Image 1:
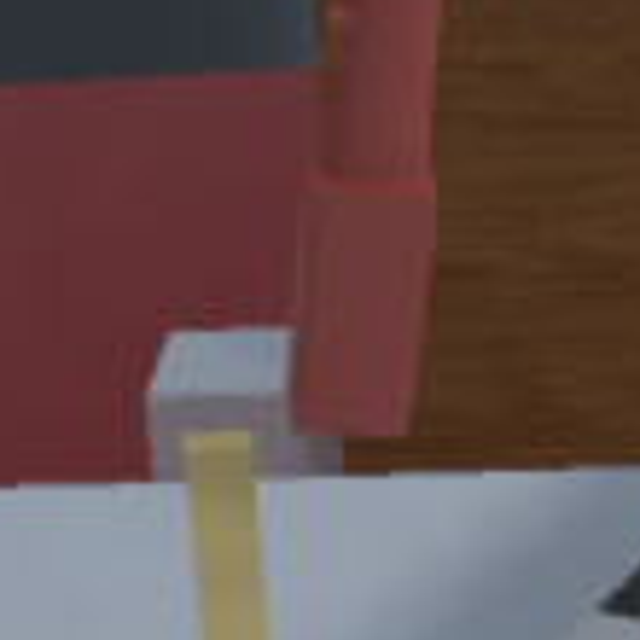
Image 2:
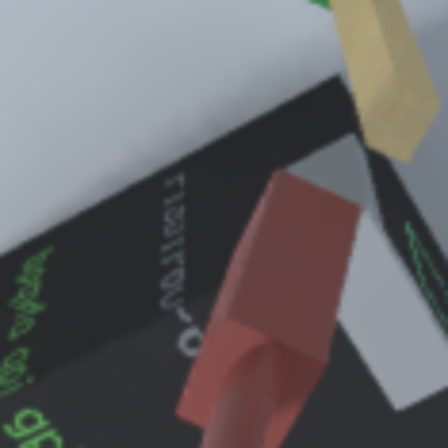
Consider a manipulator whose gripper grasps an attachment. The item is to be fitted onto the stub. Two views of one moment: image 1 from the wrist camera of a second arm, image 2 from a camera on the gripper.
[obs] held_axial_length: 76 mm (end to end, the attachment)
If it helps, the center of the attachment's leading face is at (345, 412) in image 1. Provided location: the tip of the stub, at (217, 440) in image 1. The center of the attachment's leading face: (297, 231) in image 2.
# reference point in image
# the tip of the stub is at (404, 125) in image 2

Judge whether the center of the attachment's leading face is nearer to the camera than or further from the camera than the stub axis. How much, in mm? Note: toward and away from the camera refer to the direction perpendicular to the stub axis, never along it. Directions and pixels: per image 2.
further, 6.3 mm

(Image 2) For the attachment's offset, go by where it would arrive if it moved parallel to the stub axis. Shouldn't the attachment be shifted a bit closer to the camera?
Yes

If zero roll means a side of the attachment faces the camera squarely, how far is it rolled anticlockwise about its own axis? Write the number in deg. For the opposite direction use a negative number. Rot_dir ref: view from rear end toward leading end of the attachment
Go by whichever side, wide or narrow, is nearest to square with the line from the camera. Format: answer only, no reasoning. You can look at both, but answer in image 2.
-10

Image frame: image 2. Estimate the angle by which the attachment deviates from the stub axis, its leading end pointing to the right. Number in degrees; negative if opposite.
13

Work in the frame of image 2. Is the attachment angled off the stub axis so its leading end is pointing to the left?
no

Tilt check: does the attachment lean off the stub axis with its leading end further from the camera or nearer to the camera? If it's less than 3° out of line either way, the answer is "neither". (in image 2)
neither

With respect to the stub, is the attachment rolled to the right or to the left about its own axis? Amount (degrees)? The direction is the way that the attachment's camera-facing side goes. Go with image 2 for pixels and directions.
left, 3°
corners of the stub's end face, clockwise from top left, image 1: (183, 434), (251, 429), (252, 446), (184, 451)
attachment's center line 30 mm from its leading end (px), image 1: (378, 118)
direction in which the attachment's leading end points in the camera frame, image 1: [-0.09, 0.85, 0.51]
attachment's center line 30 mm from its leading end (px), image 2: (236, 432)
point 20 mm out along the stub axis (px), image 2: (435, 225)
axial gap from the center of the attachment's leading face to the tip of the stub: 3.9 mm
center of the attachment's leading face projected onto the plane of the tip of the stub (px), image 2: (295, 211)
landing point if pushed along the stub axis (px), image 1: (347, 450)

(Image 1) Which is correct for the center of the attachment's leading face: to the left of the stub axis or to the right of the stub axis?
right

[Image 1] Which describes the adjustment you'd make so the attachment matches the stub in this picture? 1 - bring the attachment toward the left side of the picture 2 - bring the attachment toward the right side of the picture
1
